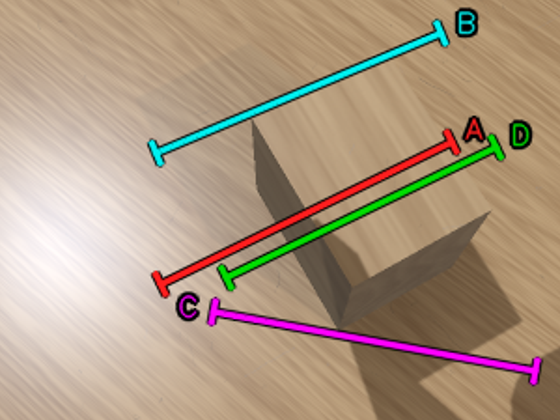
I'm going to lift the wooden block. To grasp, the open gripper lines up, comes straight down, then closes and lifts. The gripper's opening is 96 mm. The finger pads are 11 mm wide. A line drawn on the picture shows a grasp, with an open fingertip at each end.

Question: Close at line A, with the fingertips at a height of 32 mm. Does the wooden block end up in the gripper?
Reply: Yes.
